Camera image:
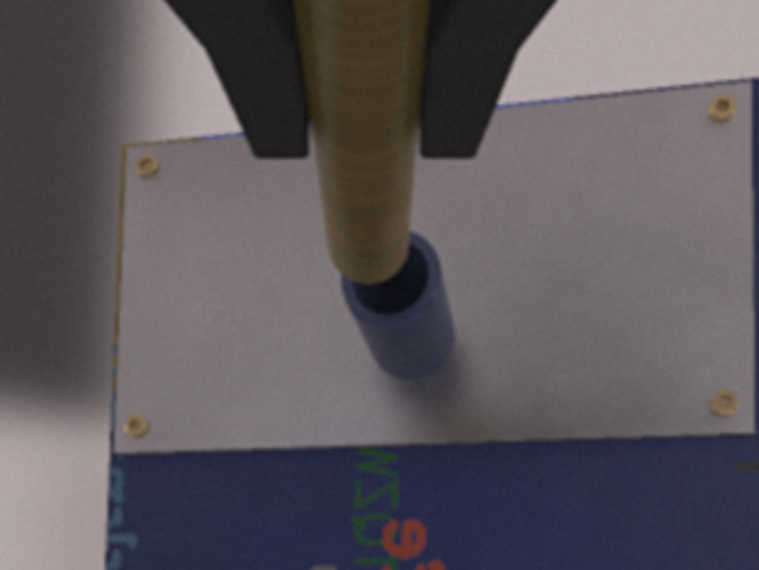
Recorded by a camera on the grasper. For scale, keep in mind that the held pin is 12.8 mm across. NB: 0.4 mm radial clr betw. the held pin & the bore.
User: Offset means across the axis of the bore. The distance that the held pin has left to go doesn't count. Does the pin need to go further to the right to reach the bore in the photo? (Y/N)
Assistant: Y

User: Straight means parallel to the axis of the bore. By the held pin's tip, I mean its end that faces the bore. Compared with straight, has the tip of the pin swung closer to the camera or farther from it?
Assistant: farther

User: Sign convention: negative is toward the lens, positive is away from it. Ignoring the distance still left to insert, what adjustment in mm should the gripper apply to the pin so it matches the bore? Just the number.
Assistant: 1.1

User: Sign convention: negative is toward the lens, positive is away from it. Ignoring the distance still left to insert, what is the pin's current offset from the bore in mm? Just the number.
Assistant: -1.1

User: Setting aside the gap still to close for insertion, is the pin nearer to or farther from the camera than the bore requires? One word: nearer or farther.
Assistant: nearer

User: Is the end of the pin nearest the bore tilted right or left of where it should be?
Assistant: left

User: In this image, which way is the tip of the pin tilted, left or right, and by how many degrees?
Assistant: Left, 9 degrees

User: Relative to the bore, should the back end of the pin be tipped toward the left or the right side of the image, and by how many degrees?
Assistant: Toward the left side, 9 degrees
